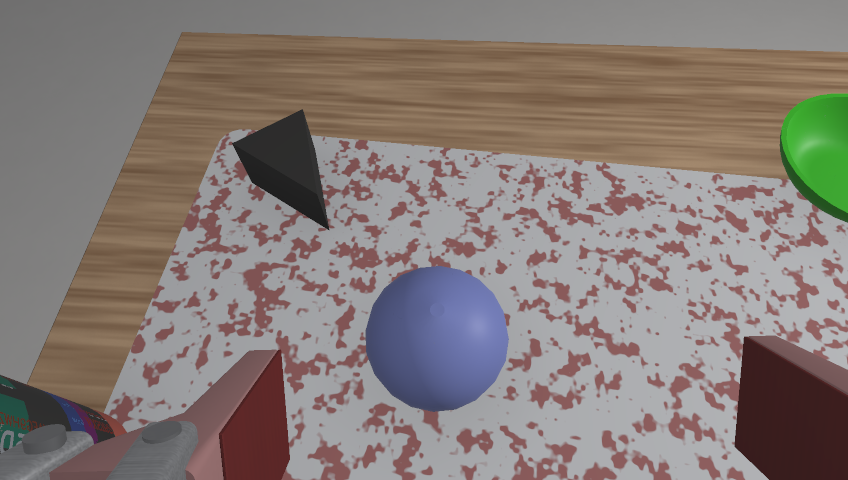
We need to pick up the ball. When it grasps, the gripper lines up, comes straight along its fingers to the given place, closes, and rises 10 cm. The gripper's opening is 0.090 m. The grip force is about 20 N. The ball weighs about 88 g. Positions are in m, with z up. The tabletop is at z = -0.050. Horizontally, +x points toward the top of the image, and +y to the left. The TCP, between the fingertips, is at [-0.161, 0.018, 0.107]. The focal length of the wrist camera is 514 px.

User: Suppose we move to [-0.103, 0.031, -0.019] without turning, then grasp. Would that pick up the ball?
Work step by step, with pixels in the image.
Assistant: Open fingertips: [341, 335] and [534, 330]
Their height above the table: 0.031 m
Way in: clear.
The fingers overlap it by 0.035 m from their tips.
Width at the pads: 0.065 m
Once gripped, the pads press on it head-on.
Weight: about 88 g
Center of mass: [436, 336]
The pads can hold that.
Answer: Yes

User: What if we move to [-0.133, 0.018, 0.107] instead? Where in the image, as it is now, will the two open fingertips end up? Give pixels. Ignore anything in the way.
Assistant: [303, 276] and [701, 265]

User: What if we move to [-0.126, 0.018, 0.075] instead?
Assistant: [329, 301] and [643, 293]

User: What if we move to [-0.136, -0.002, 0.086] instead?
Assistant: [398, 322] and [747, 312]
